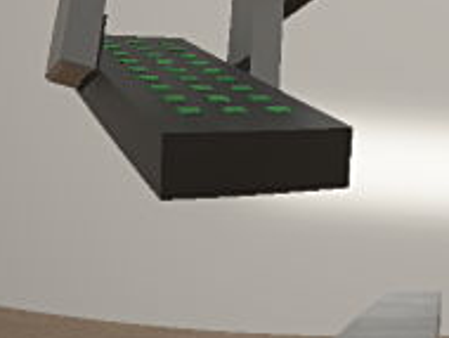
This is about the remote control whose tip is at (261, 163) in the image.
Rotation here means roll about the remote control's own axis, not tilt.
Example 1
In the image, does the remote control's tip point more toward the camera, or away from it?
toward

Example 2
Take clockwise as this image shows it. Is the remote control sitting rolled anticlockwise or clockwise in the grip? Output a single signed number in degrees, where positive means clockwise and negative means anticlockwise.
-13

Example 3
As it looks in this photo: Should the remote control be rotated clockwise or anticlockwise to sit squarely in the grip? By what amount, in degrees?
13 degrees clockwise
